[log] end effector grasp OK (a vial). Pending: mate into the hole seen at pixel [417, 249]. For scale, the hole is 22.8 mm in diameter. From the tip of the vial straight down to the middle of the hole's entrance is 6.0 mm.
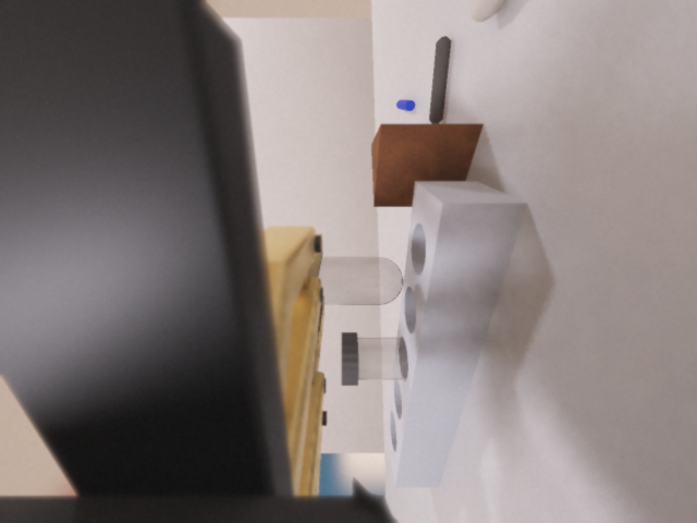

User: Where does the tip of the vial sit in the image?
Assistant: [402, 280]
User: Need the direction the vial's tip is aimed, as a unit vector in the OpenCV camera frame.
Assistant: [1.00, 0.01, -0.02]
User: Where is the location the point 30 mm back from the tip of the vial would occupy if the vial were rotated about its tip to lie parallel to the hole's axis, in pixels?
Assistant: [335, 280]
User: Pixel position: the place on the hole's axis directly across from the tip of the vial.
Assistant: [404, 249]
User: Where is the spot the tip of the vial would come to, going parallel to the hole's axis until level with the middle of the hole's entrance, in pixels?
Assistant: [415, 280]
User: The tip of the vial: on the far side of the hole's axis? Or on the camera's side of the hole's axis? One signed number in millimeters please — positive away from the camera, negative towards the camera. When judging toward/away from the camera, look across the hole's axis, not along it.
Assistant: 3.9
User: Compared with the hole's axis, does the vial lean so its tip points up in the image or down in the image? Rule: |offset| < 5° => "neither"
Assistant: neither
